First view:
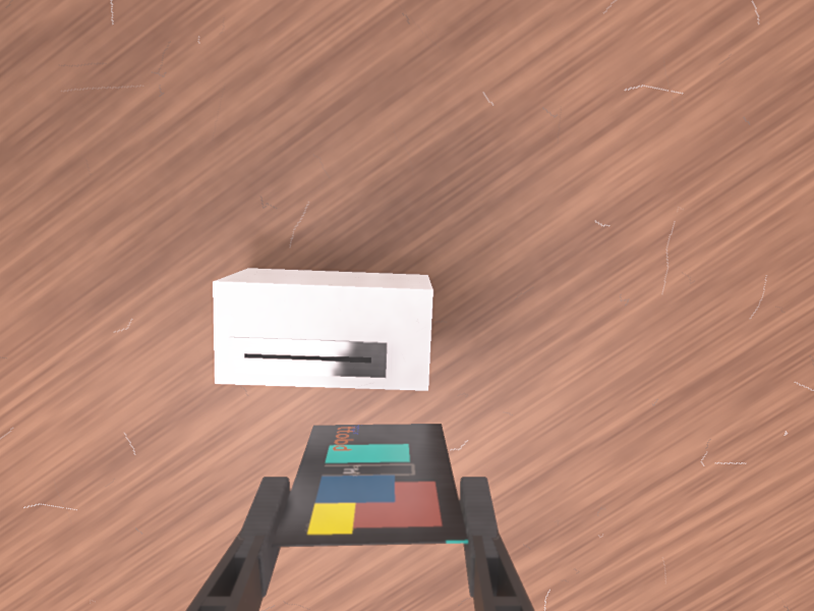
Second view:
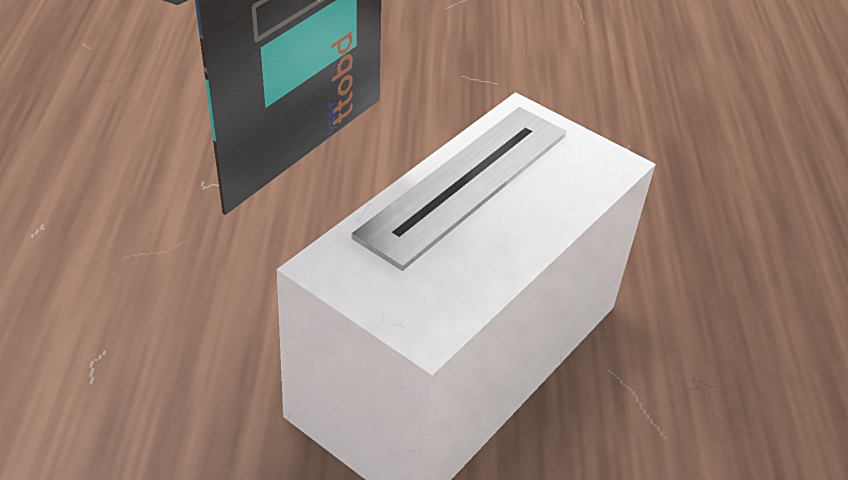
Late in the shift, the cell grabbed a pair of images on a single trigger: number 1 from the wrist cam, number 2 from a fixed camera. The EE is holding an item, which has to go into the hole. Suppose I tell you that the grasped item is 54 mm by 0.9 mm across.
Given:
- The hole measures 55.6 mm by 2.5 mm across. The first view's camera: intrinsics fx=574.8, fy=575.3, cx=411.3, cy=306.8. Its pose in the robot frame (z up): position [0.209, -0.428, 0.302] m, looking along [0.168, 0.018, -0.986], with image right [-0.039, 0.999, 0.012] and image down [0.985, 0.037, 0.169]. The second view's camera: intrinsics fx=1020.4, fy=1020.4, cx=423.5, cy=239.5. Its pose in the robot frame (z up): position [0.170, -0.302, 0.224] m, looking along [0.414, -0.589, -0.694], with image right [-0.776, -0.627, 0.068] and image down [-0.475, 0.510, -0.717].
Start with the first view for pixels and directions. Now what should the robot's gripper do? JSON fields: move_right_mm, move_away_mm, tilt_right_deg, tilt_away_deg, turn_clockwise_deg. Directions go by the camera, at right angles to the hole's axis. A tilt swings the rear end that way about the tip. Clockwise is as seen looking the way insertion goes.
{"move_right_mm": -37.8, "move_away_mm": -14.1, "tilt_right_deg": -2, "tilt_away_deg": 0, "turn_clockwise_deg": 2}
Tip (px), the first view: (377, 425)
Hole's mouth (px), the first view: (307, 358)
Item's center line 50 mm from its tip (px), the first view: (374, 481)
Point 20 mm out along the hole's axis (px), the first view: (299, 370)
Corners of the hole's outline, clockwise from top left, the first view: (243, 352), (371, 357), (371, 363), (243, 358)
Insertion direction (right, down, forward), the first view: [-0.01, -0.17, 0.99]
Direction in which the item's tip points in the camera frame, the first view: [-0.04, -0.18, 0.98]
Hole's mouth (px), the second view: (466, 178)
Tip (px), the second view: (306, 153)
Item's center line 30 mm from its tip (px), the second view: (301, 45)
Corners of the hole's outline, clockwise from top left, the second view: (391, 232), (525, 127), (532, 131), (399, 237)
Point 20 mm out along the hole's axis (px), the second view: (474, 114)
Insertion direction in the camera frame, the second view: [-0.07, 0.72, 0.69]
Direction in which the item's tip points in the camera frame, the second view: [-0.04, 0.71, 0.70]
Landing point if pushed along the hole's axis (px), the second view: (306, 195)
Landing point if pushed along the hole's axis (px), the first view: (379, 414)
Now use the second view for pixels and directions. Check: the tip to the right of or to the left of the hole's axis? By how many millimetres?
Left, 39.1 mm
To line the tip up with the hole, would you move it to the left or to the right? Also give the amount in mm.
Right, 39.1 mm
